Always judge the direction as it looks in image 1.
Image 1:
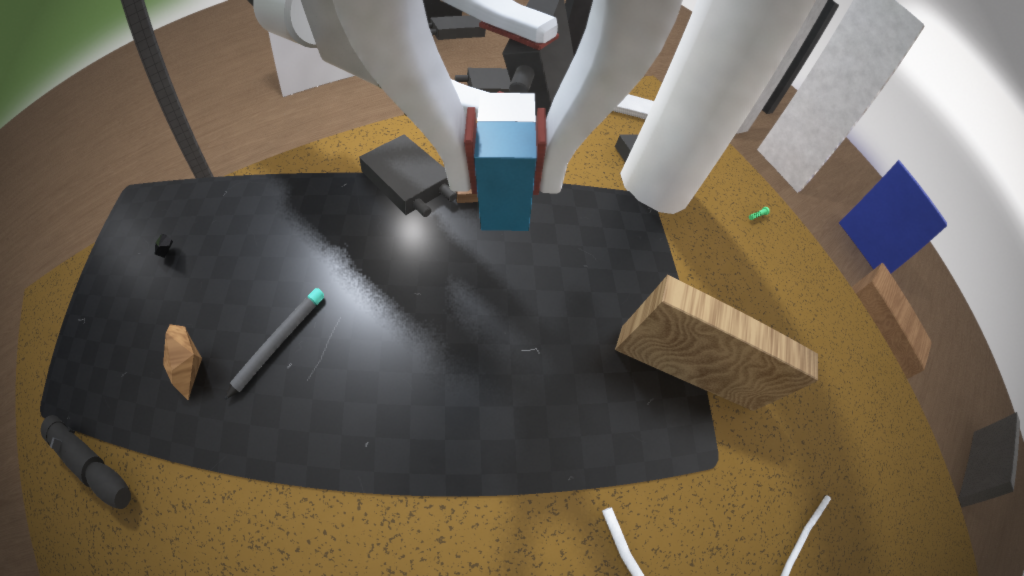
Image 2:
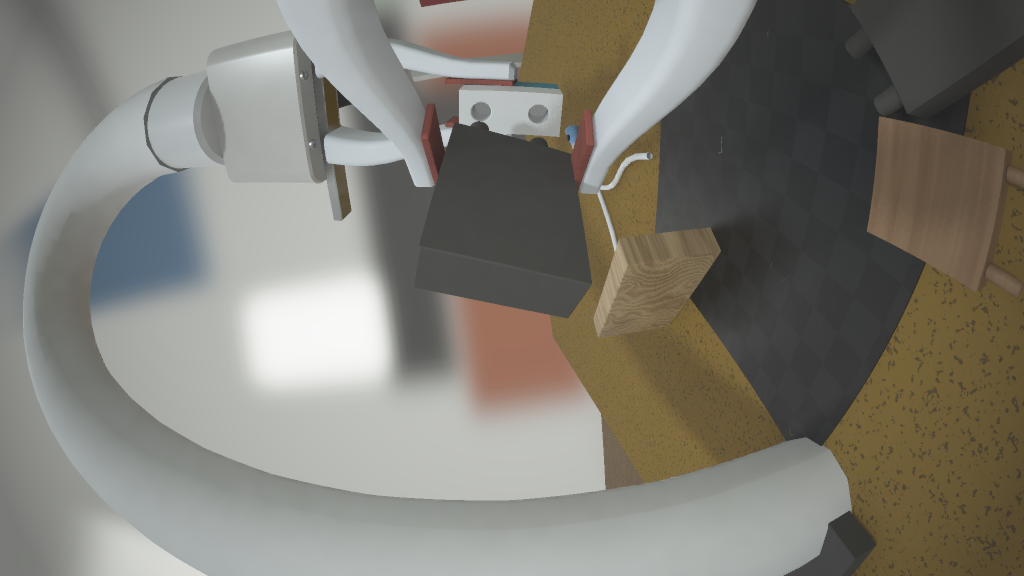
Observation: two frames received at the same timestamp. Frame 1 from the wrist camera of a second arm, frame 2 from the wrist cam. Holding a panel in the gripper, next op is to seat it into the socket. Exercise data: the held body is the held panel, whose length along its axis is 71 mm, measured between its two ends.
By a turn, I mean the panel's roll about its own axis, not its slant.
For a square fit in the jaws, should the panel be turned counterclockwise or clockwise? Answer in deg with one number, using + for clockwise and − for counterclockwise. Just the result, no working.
+15
